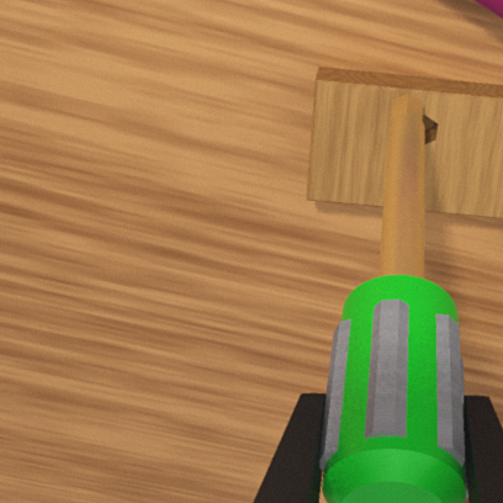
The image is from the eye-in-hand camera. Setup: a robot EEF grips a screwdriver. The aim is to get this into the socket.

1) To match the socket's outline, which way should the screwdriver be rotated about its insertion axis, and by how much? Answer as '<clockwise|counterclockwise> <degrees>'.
clockwise 6
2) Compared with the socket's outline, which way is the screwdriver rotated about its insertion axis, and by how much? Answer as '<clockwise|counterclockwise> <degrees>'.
counterclockwise 6
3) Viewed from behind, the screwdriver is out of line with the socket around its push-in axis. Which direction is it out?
Counterclockwise
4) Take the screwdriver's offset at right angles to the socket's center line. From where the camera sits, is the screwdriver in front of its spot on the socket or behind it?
in front
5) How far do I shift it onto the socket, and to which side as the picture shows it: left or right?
3 mm to the right
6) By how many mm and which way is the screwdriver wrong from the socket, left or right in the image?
3 mm left
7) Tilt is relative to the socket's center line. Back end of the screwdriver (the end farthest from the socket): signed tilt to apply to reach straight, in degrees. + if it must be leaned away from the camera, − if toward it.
-13°
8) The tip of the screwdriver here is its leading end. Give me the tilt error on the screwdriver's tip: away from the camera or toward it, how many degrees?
Toward the camera, 13°
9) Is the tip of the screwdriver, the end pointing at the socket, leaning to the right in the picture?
Yes
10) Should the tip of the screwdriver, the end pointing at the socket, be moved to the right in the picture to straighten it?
No
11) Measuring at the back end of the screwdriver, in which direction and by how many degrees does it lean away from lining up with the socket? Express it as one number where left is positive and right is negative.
+4°
